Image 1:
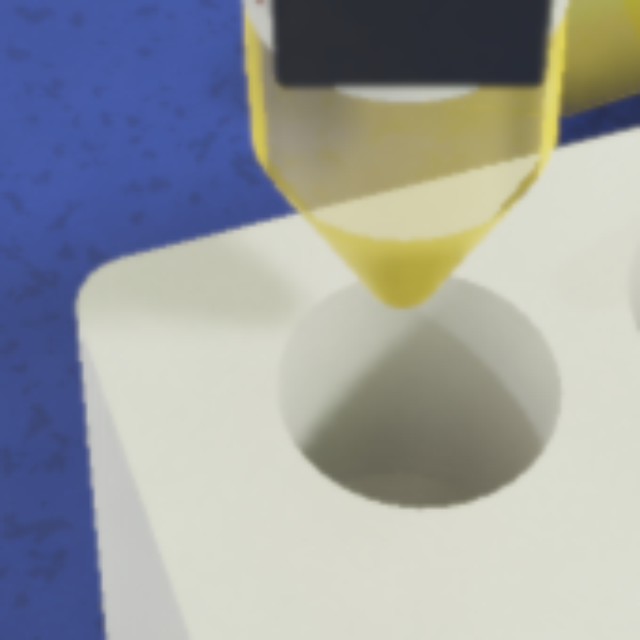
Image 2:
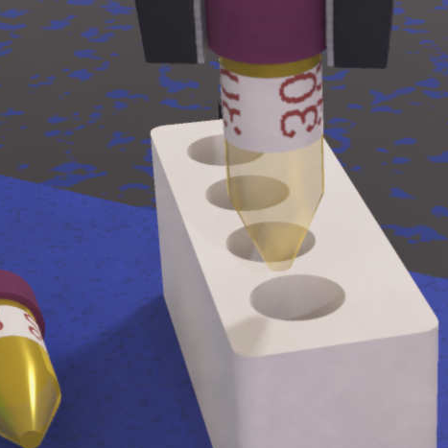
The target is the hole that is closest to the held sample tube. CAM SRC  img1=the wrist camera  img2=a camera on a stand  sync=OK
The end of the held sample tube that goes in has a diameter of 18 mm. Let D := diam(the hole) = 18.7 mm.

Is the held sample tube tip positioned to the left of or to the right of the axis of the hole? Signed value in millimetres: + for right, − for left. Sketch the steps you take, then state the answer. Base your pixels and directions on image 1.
Tip at (402, 279), hole at (419, 386)
Gap along the axis ≈ 7.6 mm
Pushed straight in, it lands at (396, 347)
Its miss has a component of 26.0 px left
Scale that way ≈ 15.23 px/mm
Offset = 26.0 / 15.23 = 1.7 mm
Final answer: -1.7

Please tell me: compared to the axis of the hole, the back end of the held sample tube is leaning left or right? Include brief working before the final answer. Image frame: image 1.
Tip at (402, 279)
10 mm back along its center line: (403, 182)
If it were straight, that would be at (410, 181)
The difference has a component of 7.0 px left
At about 16.54 px/mm, that's 7.0 / 16.54 = 0.4 mm
Its back end leans asin(0.4 / 10) = 2° that way, so its tip points right
Final answer: left

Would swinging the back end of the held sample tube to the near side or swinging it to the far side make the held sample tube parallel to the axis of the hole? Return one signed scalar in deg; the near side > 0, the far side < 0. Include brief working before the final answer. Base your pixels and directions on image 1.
If it were straight, the held sample tube would be seen about 36° from end-on
It's seen about 36° from end-on
Its back end leans 36 - 36 = 0°
Final answer: 0

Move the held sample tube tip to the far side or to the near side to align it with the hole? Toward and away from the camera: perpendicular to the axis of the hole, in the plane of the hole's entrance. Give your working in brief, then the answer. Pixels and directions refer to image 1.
Image 1: tip at (402, 279), hole at (419, 386)
Image 2: tip at (279, 265), hole at (297, 297)
Let g be the gap along the axis, d the offset away from image 1's camera, and s the offset to the right in image 1
s ≈ -1.7 mm
In image 1 it looks 6.7 mm out along the axis: 0.56 g + 0.83 d + 0.01 s = 6.7
In image 2 it looks 6.1 mm out along the axis: 0.87 g + 0.1 d + 0.47 s = 6.1
Solving: g = 7.6 mm, d = 3.0 mm
Final answer: near side
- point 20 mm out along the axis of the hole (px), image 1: (437, 198)
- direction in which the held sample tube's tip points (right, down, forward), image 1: [0.00, 0.53, 0.85]
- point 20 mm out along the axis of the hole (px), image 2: (294, 204)
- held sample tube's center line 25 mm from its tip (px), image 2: (274, 147)
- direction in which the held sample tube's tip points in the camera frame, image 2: [-0.01, 0.86, 0.51]
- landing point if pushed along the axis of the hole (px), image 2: (280, 300)

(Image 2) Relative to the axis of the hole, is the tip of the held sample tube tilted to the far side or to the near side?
far side

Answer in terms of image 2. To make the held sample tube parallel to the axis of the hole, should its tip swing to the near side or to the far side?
near side
